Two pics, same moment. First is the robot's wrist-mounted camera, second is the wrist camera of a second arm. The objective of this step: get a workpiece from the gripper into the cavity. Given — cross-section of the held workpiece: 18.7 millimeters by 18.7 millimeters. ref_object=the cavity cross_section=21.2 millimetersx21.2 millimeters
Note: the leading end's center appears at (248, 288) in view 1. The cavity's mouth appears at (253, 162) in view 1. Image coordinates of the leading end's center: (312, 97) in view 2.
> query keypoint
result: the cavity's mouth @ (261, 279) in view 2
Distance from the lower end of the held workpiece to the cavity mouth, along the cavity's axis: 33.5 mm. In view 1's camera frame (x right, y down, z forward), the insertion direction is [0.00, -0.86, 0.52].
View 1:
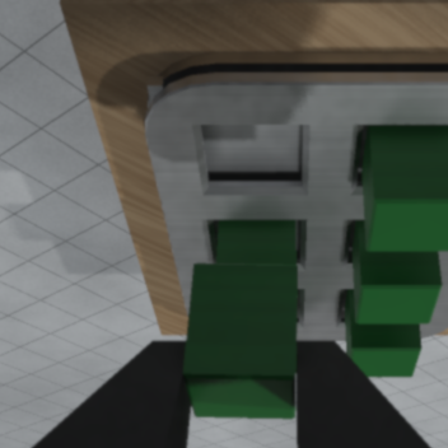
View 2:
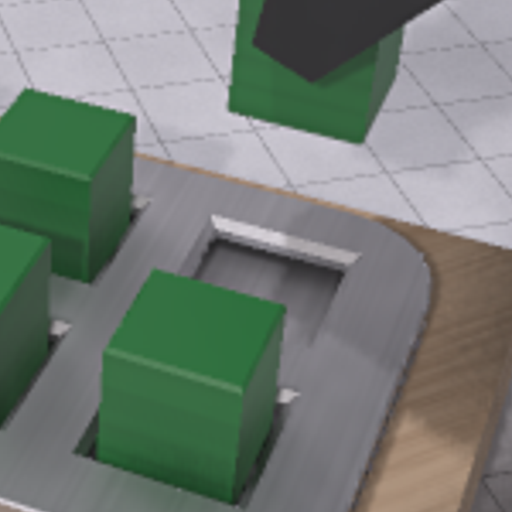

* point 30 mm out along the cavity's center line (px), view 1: (249, 282)
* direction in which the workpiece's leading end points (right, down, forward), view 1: [0.02, -0.85, 0.53]

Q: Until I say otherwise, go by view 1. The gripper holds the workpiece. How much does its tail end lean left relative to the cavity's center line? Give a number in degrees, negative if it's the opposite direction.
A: 1
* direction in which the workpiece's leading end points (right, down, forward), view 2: [-0.02, 0.84, 0.54]

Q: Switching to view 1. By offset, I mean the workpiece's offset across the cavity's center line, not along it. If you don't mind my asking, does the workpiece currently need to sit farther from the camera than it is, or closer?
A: farther

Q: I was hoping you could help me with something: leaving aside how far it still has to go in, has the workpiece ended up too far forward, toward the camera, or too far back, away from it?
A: forward
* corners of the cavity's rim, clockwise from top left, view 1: (199, 129), (303, 129), (301, 191), (208, 191)
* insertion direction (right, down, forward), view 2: [0.00, 0.83, 0.55]
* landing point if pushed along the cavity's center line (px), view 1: (252, 150)
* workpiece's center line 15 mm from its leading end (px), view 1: (244, 360)
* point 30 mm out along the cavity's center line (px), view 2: (281, 112)
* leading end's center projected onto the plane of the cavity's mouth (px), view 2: (288, 286)
